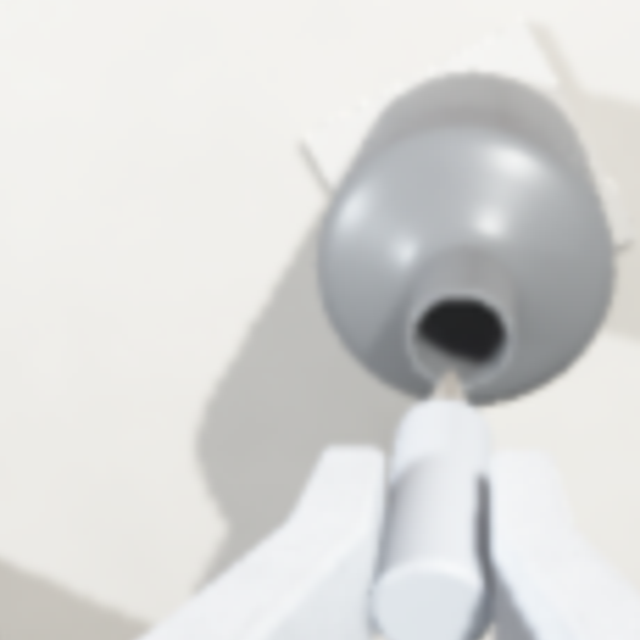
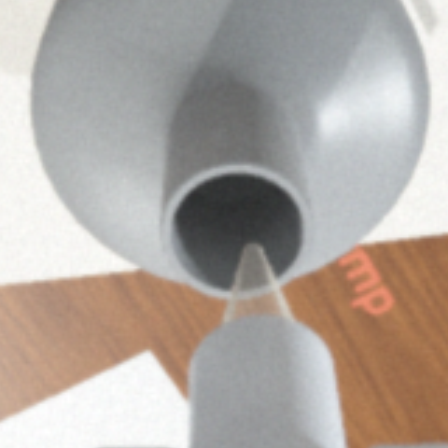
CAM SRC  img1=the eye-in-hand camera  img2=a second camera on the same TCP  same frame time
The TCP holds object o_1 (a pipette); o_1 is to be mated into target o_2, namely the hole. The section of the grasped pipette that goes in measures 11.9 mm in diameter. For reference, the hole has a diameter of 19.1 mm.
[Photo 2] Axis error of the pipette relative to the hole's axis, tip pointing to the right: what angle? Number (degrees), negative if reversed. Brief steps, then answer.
Tip at (252, 251)
30 mm back along its center line: (261, 374)
If it were straight, that would be at (261, 374)
The difference has a component of 0.9 px to the left
At about 8.85 px/mm, that's 0.9 / 8.85 = 0.1 mm
Its back end leans asin(0.1 / 30) = 0° that way
=> 0
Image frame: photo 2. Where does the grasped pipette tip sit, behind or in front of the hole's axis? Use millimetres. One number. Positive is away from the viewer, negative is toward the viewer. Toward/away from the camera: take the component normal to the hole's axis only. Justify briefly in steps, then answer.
Photo 2: tip at (252, 251), hole at (237, 233)
Photo 1: tip at (450, 376), hole at (460, 340)
Let g be the gap along the axis, d the offset away from photo 2's camera, and s the offset to the right in photo 2
s ≈ 2.0 mm
In photo 2 it looks 2.5 mm out along the axis: 0.46 g + 0.89 d - 0.01 s = 2.5
In photo 1 it looks 7.1 mm out along the axis: 0.36 g - 0.92 d + 0.14 s = 7.1
Solving: g = 11.3 mm, d = -3.0 mm
=> -3.0
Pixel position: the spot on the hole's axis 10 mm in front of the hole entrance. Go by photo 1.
(459, 359)
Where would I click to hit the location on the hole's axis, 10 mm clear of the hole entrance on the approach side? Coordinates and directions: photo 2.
(239, 267)
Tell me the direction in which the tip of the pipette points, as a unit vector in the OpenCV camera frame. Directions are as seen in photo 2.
[0.00, -0.40, 0.92]
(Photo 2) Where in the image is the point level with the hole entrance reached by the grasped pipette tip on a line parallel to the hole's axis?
(249, 213)
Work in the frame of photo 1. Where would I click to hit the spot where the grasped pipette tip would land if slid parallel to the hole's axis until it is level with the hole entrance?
(452, 355)
